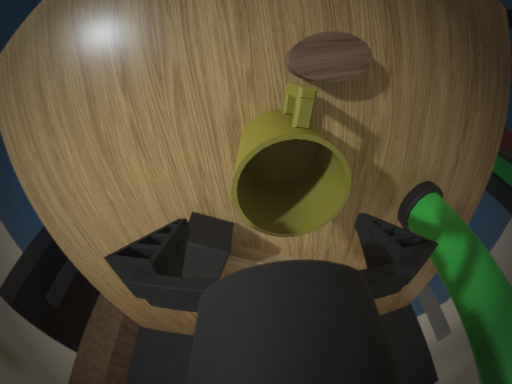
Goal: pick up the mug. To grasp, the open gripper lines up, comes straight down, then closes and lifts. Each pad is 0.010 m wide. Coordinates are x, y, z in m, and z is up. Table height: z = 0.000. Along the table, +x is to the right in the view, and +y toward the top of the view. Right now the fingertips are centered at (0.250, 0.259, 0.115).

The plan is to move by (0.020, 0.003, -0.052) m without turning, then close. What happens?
It's held firmly, and lifts cleanly.

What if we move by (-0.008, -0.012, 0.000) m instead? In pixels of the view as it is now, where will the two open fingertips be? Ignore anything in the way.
(180, 239) and (339, 235)

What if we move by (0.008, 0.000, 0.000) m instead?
(202, 225) and (367, 219)

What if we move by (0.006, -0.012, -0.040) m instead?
(212, 201) and (339, 198)

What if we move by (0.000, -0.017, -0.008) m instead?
(197, 234) and (344, 230)

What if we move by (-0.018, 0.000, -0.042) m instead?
(180, 187) and (312, 184)

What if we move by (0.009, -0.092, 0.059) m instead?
(217, 361) and (345, 351)

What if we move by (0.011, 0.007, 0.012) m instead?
(201, 231) and (383, 223)

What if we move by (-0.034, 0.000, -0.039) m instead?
(161, 189) and (293, 186)
